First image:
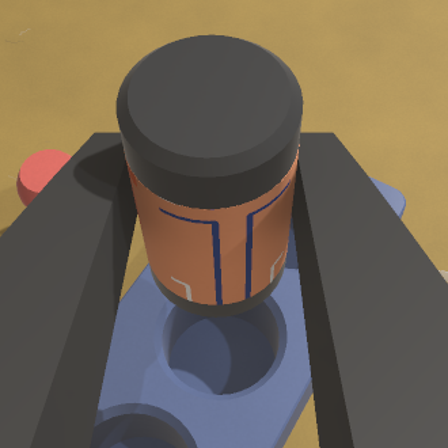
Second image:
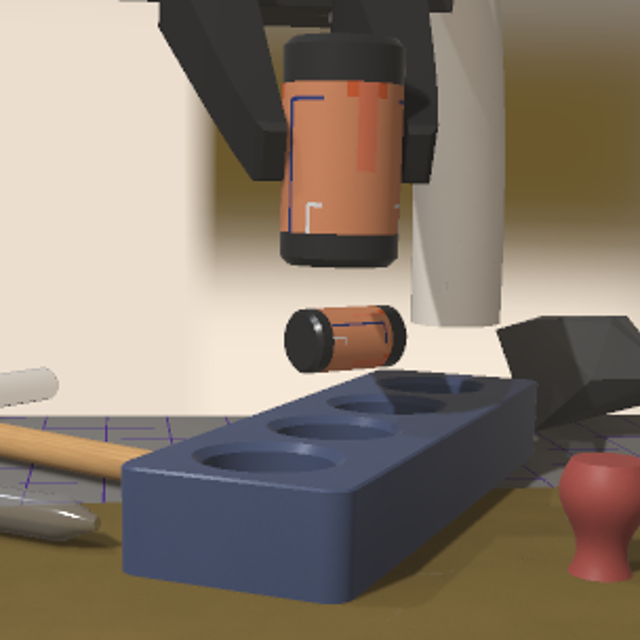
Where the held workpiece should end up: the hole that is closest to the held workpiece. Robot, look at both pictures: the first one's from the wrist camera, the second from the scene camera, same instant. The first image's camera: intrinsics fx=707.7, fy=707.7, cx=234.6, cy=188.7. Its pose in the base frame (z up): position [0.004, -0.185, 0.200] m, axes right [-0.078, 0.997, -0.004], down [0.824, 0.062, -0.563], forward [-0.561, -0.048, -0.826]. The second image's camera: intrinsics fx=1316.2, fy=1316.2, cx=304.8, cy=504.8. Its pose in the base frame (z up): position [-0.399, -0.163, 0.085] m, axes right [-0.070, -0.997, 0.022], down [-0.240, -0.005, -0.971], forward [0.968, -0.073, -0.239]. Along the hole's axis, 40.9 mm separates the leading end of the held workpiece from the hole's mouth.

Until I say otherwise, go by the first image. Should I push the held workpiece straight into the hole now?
Yes. It's lined up and straight, so push it straight in.
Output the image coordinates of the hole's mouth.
x=220, y=334
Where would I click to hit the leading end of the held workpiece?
x=217, y=258
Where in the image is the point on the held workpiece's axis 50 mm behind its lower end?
x=209, y=105
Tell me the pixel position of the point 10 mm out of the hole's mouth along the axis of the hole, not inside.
x=219, y=318
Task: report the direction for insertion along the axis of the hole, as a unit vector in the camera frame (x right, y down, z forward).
[0.00, 0.56, 0.83]
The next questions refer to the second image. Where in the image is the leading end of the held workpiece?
x=338, y=264
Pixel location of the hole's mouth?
x=334, y=427
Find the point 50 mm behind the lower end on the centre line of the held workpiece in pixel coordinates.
x=344, y=52
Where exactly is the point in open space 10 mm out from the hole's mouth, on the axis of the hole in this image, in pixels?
x=335, y=388
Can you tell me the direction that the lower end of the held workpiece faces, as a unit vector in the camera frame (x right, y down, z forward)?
[-0.02, 0.97, 0.24]
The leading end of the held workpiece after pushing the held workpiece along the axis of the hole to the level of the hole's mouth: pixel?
x=333, y=427
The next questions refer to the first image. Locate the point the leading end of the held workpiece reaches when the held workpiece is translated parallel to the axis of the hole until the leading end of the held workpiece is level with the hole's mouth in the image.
x=221, y=333
